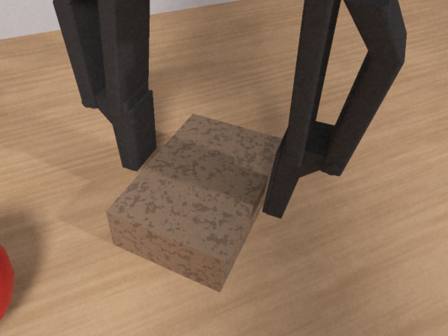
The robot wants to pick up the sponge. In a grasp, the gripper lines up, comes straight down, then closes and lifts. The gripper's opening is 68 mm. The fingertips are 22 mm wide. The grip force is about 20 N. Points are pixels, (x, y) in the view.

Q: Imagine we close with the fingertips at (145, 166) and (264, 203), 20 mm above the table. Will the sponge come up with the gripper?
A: Yes.
